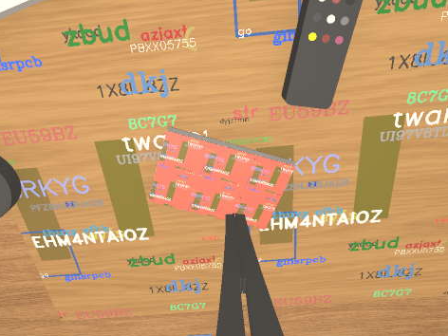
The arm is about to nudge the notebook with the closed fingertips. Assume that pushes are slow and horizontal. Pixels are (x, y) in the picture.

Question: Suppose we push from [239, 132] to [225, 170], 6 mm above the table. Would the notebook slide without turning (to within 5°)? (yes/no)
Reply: yes
